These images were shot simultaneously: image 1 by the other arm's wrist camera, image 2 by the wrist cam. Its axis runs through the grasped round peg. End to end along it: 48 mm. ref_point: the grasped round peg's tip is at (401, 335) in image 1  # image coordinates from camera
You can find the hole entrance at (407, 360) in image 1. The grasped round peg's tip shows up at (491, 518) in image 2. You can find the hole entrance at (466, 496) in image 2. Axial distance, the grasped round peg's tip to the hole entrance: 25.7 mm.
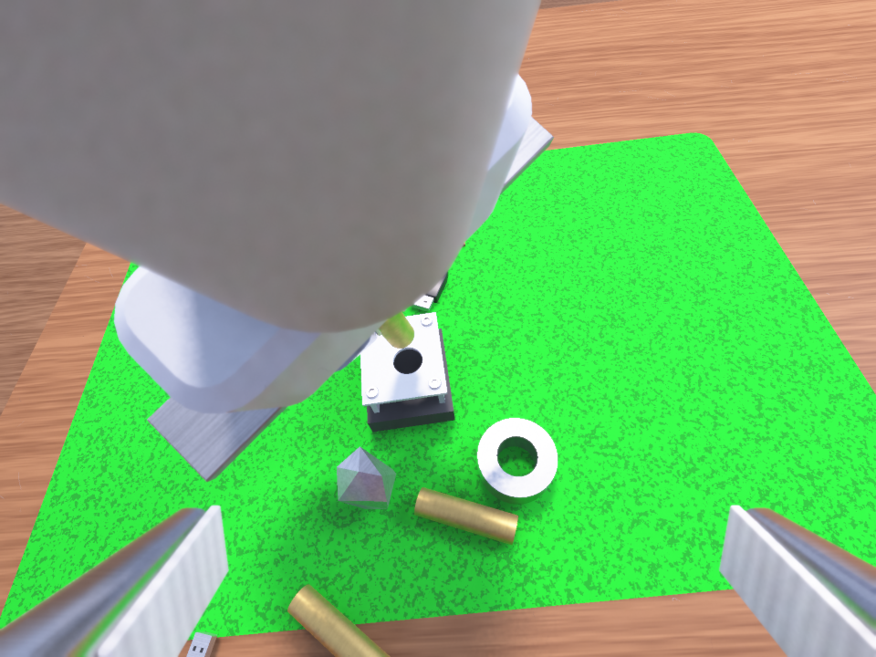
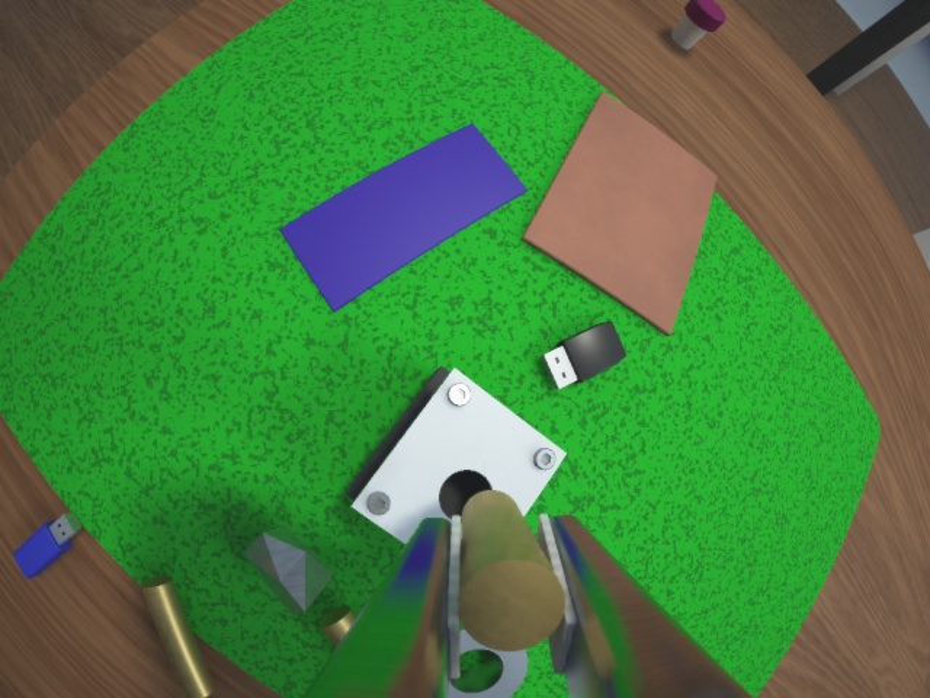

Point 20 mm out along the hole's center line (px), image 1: (402, 341)
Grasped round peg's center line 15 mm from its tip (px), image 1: (391, 322)
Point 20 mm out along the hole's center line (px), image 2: (483, 511)
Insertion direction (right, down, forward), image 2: [-0.21, 0.14, 0.97]
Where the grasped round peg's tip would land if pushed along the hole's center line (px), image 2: (467, 498)
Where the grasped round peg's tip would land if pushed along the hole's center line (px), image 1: (408, 360)
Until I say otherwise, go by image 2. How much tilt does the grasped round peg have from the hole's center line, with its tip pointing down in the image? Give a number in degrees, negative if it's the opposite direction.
-1
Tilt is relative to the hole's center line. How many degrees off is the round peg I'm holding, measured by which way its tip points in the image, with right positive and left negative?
12°
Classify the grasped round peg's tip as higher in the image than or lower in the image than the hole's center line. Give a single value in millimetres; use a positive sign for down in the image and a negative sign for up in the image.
0
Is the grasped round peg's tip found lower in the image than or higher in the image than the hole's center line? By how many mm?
0 mm
